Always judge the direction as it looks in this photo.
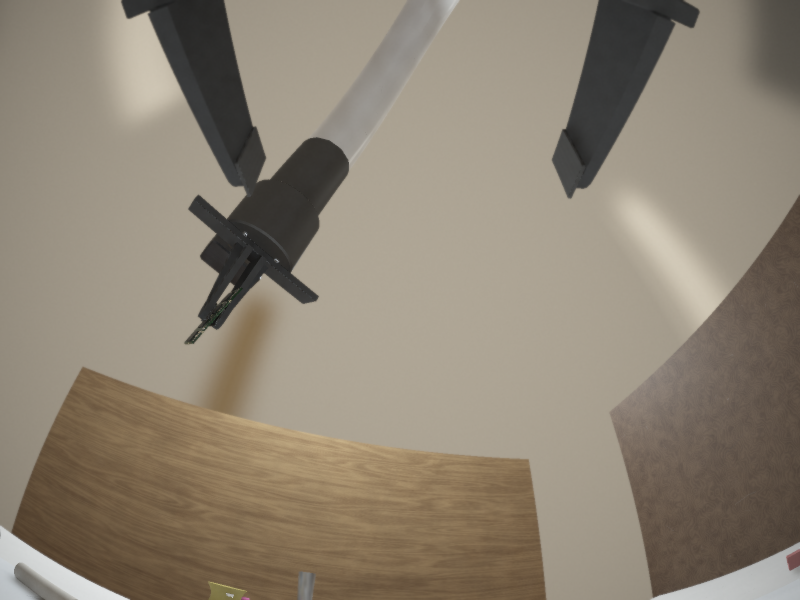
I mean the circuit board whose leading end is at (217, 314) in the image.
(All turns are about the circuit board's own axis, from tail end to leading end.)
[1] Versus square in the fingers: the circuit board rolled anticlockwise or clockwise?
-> clockwise
